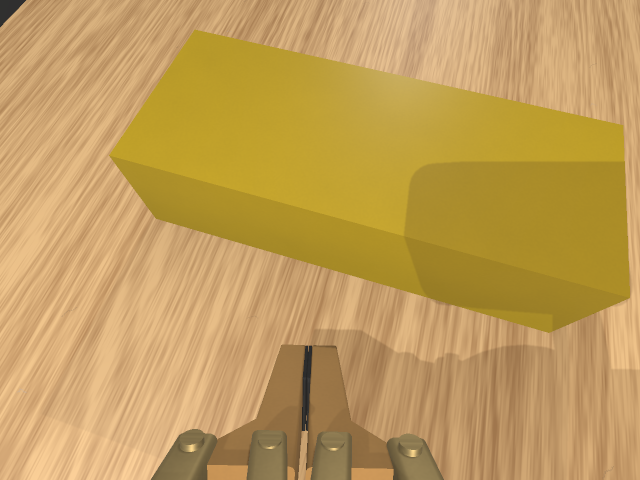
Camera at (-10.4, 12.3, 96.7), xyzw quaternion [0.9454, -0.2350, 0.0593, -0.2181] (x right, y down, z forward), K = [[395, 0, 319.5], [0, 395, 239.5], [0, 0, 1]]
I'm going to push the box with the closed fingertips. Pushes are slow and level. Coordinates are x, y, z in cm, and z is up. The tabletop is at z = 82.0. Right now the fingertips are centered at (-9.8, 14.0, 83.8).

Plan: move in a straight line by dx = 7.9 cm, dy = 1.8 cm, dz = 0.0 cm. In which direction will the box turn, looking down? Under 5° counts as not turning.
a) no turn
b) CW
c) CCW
c

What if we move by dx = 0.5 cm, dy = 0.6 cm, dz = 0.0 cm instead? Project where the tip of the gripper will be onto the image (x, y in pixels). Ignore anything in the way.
(314, 343)

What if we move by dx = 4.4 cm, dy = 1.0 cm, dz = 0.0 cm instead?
(408, 278)
